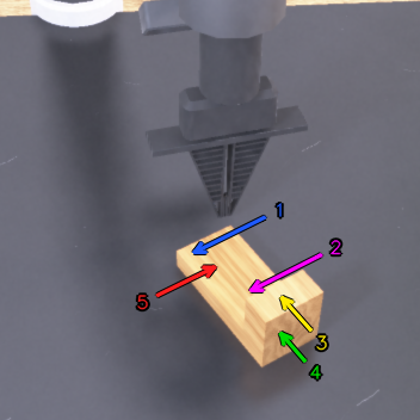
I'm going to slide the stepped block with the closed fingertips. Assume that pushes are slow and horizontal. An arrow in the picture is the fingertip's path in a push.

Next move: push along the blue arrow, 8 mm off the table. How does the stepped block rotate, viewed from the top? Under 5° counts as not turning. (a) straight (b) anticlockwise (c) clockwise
b
